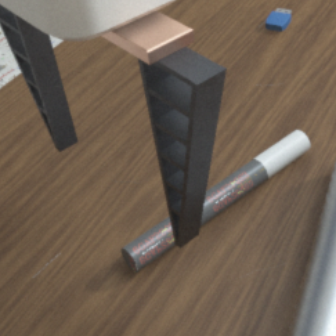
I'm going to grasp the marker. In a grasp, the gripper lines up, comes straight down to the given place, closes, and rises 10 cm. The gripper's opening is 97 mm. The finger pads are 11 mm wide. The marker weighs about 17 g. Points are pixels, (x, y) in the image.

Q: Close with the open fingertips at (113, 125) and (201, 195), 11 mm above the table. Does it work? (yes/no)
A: no
